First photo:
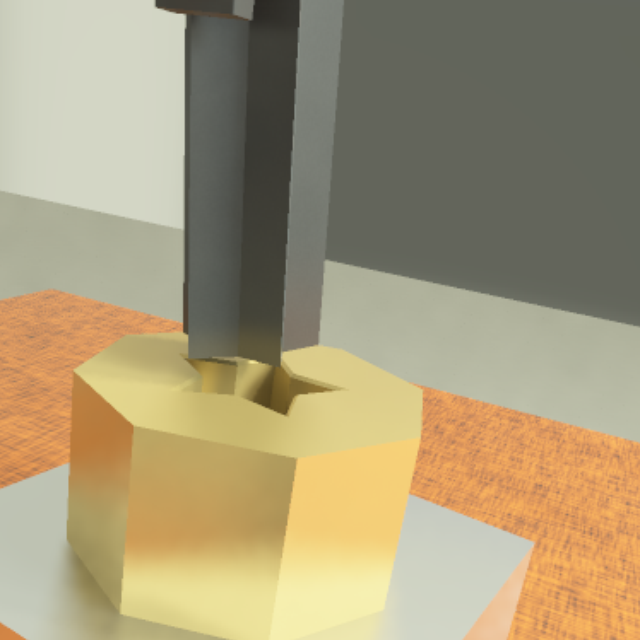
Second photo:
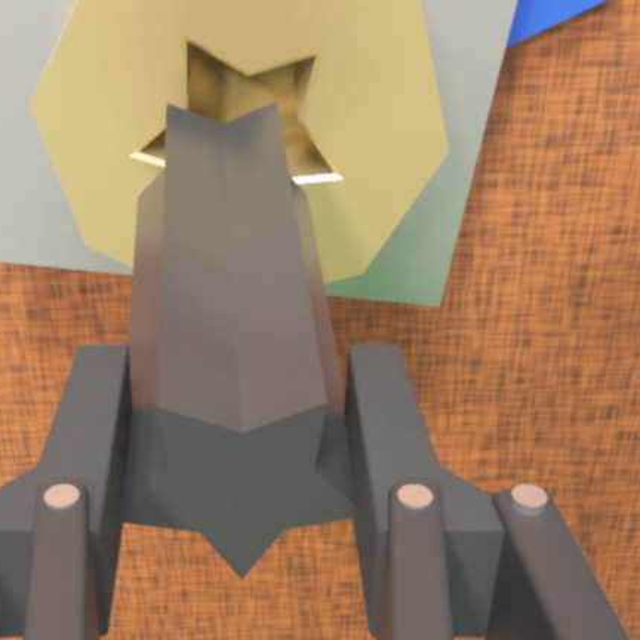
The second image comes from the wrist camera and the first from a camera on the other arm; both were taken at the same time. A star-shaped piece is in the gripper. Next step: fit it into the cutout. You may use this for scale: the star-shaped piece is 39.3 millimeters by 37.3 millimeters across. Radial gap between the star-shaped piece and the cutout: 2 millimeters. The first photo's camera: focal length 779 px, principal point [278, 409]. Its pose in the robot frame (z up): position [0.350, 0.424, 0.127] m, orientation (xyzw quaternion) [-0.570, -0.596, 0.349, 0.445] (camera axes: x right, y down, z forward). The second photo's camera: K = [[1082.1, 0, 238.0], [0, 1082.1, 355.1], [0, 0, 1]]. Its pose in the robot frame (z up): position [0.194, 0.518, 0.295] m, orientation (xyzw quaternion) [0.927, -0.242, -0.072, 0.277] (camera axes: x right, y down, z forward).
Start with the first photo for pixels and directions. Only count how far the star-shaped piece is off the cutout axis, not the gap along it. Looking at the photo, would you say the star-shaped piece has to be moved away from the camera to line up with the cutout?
No
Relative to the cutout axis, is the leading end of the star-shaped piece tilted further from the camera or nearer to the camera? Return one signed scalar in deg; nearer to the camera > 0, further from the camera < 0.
0
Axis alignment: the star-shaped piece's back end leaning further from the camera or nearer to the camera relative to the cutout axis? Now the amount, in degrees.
0°
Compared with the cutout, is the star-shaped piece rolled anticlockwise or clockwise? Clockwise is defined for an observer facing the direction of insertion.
Anticlockwise
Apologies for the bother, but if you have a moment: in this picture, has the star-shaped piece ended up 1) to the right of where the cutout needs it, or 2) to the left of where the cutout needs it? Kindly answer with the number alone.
2
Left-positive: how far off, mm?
3.1 mm
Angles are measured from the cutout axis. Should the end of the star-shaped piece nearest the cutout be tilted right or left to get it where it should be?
left
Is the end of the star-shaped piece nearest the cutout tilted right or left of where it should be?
right
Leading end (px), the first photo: [245, 345]
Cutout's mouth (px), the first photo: [253, 379]
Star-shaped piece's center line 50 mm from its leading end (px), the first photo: [253, 156]
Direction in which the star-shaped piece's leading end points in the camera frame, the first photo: [-0.05, 0.93, 0.37]
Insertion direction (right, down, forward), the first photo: [-0.13, 0.92, 0.36]
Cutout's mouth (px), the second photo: [241, 134]
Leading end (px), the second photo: [222, 170]
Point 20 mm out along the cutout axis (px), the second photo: [241, 169]
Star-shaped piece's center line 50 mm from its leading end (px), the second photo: [230, 292]
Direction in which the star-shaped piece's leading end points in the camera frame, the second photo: [-0.04, -0.60, 0.80]
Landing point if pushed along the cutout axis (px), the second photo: [222, 157]
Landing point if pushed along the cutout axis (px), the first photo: [242, 370]
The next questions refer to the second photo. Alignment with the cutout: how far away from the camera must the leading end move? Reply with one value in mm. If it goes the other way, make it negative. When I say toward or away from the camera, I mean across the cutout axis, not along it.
-5.7
